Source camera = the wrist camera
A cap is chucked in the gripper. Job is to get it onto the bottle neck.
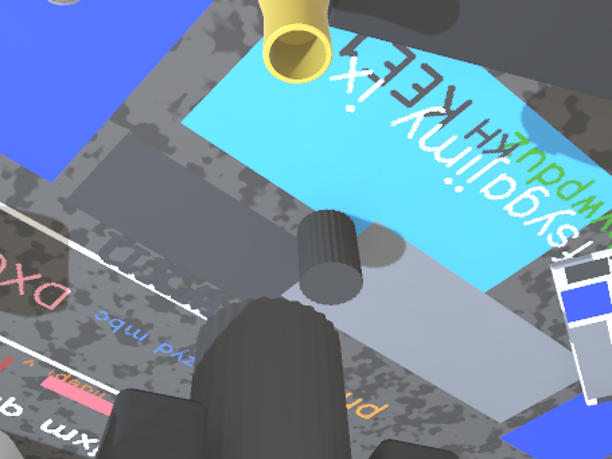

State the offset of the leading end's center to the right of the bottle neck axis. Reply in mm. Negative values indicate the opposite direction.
-5.0
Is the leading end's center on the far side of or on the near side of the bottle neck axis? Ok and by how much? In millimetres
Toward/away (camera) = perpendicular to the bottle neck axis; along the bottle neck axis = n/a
Far side, 15.7 mm
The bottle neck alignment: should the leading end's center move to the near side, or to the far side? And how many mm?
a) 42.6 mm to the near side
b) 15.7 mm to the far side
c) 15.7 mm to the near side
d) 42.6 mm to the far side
c
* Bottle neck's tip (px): (297, 55)
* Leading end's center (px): (268, 345)
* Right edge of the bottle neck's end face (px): (332, 54)
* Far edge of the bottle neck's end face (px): (298, 84)
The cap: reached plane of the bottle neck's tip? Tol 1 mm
No
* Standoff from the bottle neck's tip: 42.6 mm
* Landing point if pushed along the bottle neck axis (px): (270, 131)
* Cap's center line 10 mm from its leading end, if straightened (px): (267, 427)
